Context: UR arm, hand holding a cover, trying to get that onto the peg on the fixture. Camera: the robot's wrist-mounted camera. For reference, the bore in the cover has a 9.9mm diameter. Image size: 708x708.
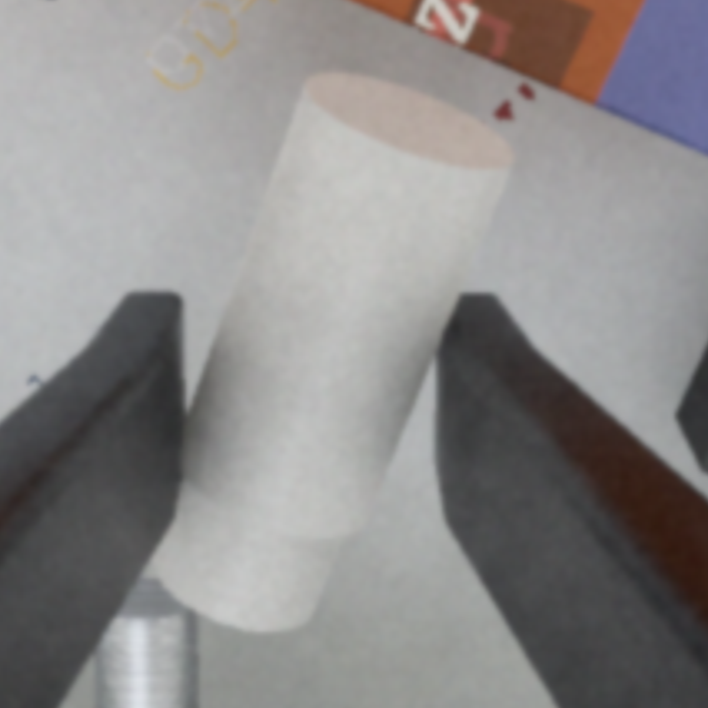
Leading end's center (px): [232, 583]
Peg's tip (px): [145, 599]
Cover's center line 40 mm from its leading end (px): [387, 179]
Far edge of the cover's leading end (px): [234, 542]
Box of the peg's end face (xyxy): [92, 578, 197, 619]
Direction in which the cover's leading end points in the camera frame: [-0.32, 0.86, 0.40]
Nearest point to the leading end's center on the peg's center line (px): [144, 571]
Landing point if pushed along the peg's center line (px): [233, 611]

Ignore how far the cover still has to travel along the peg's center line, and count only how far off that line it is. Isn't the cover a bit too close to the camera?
Yes

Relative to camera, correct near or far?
Far

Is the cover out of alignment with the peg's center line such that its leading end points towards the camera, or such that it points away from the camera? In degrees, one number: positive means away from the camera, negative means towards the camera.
8

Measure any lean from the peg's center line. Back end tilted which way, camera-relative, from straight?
Toward the camera.

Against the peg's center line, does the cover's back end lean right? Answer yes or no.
Yes

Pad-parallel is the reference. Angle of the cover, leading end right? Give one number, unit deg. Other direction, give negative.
-19
